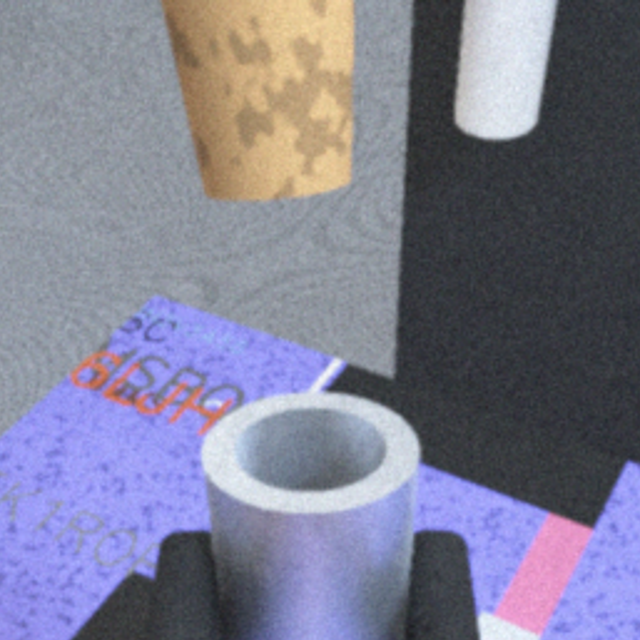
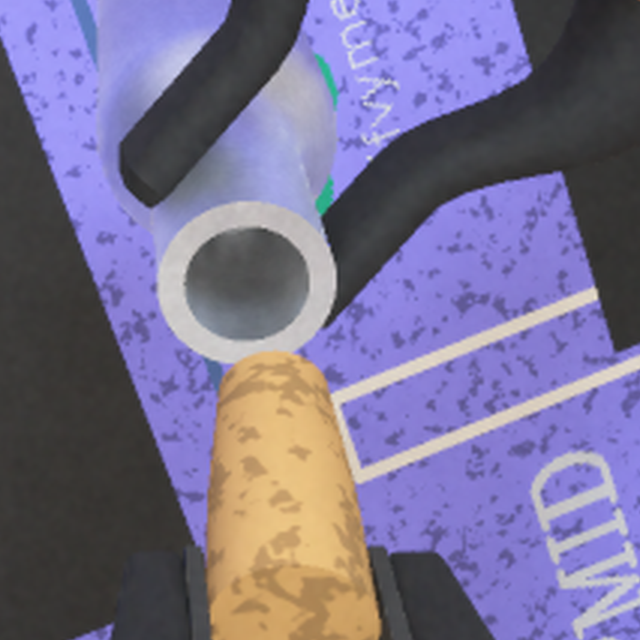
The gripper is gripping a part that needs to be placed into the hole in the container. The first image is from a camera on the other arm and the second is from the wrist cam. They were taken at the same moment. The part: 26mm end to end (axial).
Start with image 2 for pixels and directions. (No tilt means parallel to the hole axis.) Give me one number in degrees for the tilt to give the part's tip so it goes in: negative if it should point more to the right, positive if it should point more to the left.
+4°

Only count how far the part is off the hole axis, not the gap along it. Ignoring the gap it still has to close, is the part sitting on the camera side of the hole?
No

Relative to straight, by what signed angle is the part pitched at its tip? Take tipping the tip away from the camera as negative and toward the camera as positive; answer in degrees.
+9°

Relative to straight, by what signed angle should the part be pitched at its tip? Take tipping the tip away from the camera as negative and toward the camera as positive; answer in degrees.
-9°
